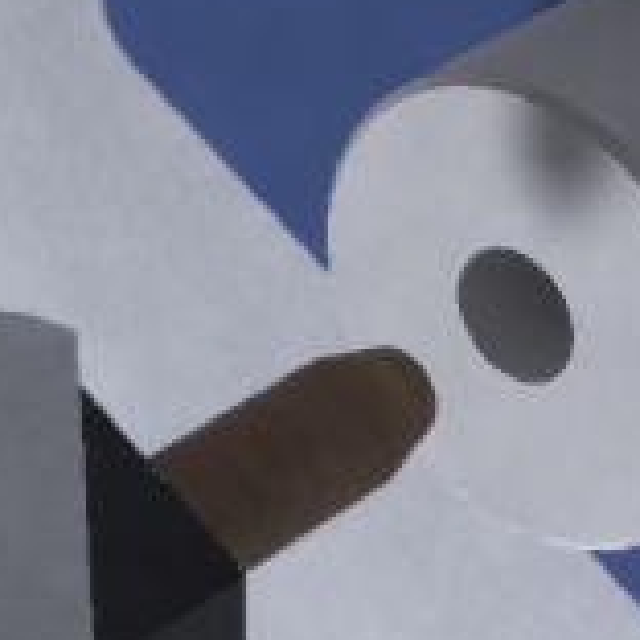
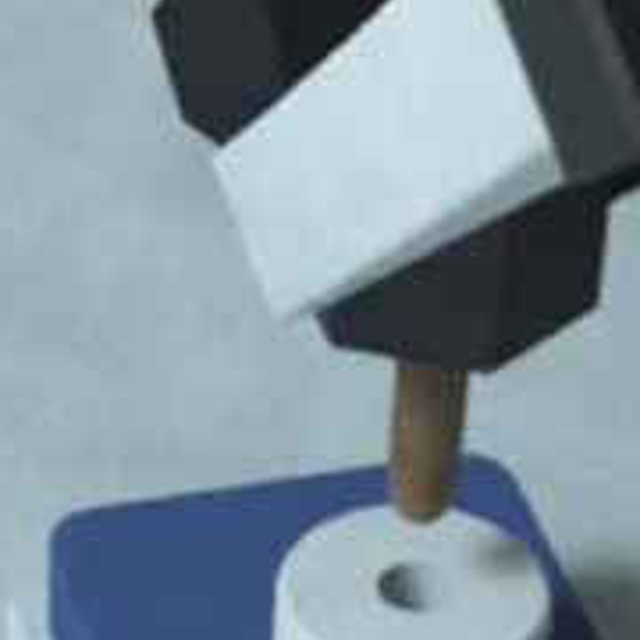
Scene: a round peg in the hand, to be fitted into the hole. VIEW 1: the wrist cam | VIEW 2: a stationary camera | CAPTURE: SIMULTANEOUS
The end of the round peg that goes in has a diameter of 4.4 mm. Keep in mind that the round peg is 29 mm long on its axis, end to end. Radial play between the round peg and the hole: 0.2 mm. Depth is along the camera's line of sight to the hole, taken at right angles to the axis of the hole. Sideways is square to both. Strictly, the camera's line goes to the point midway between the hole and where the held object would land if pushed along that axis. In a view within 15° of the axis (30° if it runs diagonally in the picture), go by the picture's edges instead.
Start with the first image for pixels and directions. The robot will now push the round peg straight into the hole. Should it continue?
Yes. It's lined up and straight, so guide it straight in.
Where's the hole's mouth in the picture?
(515, 315)
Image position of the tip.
(398, 391)
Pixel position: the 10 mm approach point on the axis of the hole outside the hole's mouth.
(325, 432)
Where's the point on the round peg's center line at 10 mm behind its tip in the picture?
(193, 517)
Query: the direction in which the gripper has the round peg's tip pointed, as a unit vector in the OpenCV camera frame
[0.70, -0.20, 0.69]
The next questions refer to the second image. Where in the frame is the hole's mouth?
(414, 587)
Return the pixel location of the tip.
(420, 508)
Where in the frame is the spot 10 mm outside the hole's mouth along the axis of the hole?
(425, 459)
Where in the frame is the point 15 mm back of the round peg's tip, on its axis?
(437, 306)
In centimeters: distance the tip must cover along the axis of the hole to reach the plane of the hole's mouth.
0.63 cm
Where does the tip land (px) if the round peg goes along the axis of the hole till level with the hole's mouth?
(414, 588)
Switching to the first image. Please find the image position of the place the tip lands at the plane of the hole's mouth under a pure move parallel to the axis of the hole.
(515, 318)
